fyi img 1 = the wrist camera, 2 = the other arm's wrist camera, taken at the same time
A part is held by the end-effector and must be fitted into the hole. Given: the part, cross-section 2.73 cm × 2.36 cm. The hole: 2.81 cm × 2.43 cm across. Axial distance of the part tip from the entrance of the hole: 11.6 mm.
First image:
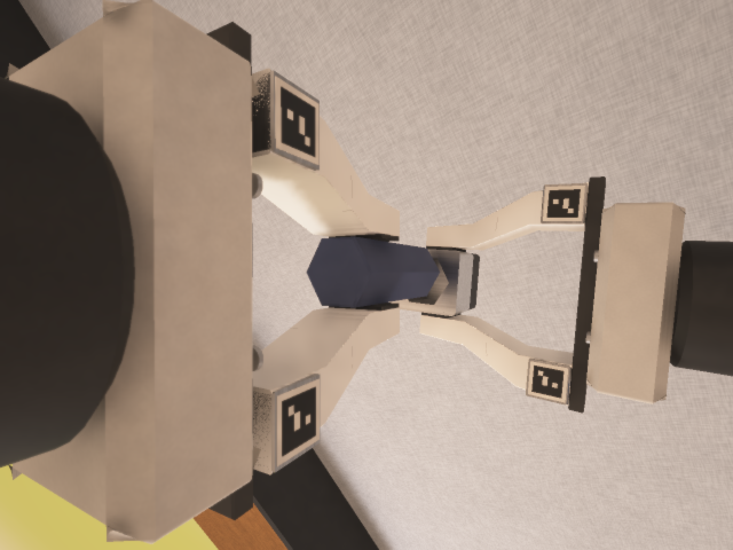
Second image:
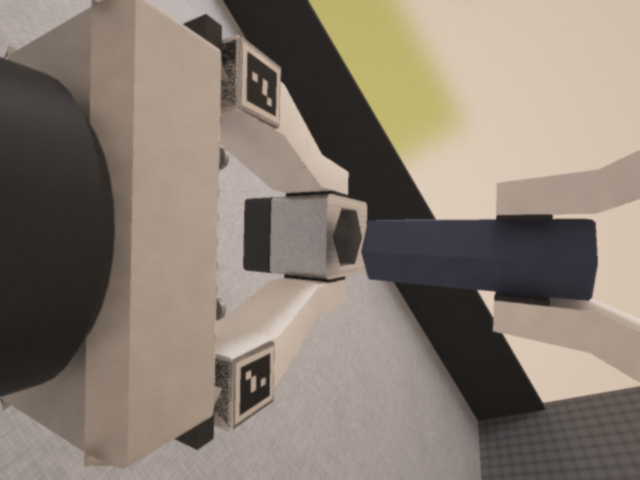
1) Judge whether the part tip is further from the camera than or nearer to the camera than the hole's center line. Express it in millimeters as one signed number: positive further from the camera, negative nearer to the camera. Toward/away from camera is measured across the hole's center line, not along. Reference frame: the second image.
1

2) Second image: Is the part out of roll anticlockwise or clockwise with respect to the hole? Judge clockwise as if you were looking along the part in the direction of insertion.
anticlockwise

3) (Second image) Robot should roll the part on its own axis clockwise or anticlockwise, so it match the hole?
clockwise

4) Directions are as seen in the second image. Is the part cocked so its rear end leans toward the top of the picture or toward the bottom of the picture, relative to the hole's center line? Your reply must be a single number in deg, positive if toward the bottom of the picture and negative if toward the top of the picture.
0
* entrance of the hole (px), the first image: [423, 280]
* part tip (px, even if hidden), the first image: [414, 272]
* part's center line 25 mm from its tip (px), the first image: [393, 272]
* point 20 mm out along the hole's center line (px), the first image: [408, 281]
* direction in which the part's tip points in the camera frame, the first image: [0.49, -0.01, 0.87]
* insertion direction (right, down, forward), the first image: [0.49, -0.01, 0.87]
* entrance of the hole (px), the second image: [348, 237]
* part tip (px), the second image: [373, 248]
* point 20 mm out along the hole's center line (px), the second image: [393, 238]
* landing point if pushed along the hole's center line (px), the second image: [348, 247]
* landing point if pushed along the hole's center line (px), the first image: [422, 272]
